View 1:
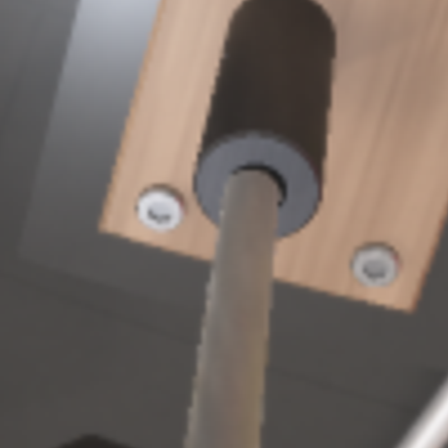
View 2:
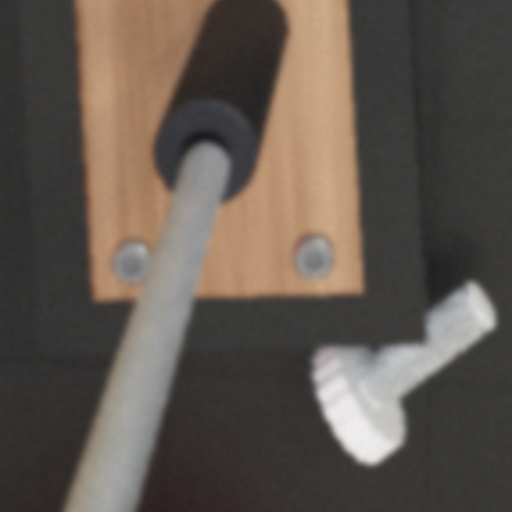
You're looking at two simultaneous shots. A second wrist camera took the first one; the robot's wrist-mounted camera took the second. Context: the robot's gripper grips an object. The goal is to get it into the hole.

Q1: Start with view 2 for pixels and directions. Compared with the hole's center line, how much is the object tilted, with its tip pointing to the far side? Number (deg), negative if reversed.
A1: -3
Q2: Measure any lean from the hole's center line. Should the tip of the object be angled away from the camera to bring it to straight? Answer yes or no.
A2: yes
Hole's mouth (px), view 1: (257, 189)
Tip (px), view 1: (251, 193)
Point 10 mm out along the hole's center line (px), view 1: (247, 251)
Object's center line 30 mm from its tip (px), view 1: (228, 394)
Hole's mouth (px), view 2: (204, 155)
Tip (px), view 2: (206, 165)
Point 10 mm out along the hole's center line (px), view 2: (186, 210)
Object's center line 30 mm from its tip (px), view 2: (136, 393)
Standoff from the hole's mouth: 1.5 mm
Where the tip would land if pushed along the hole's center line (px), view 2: (209, 158)
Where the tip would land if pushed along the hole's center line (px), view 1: (253, 184)
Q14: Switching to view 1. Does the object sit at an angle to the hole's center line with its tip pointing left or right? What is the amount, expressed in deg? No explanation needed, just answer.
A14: Left, 1°
